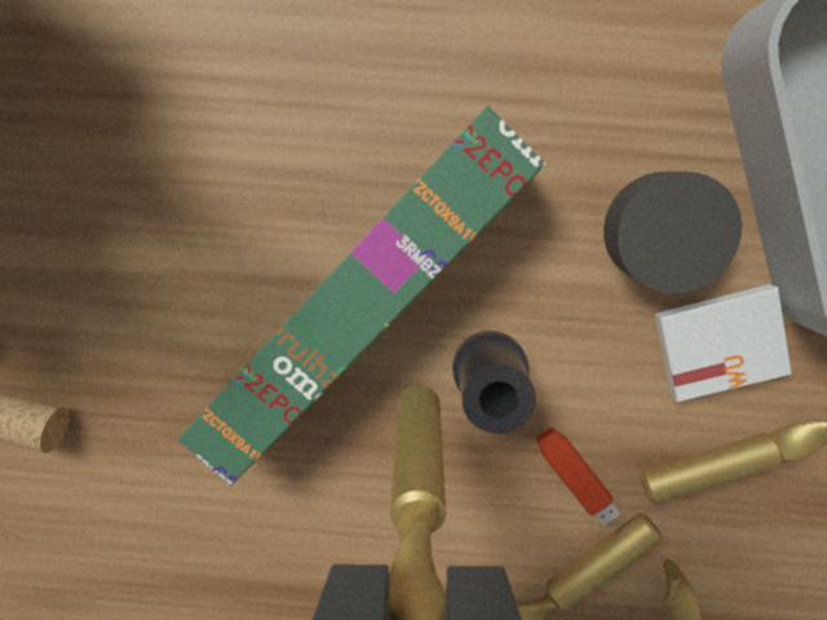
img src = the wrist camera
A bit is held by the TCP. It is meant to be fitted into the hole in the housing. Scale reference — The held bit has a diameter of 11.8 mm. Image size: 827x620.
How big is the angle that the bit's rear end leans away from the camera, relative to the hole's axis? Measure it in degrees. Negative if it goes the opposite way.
+9
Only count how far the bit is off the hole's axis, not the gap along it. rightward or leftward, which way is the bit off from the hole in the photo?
leftward
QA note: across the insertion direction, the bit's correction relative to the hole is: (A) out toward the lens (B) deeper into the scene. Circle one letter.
B
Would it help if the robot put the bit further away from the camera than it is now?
Yes
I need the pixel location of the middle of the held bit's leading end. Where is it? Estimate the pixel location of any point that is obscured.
[419, 401]
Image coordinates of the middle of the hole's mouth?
[498, 399]
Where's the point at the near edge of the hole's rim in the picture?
[497, 381]
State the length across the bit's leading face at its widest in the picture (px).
34
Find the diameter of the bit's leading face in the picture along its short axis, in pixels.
29
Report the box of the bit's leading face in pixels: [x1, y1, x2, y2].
[402, 386, 435, 415]
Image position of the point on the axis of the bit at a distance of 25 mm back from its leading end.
[418, 456]
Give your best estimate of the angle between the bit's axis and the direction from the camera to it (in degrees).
31
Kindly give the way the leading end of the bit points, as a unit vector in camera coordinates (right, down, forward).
[0.01, -0.37, 0.93]
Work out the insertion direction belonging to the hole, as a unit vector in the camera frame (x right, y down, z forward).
[0.04, -0.23, 0.97]
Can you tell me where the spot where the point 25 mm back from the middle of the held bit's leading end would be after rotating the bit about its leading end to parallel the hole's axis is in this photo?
[416, 441]
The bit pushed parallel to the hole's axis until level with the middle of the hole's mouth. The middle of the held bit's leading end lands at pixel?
[420, 383]
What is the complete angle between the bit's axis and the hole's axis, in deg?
9
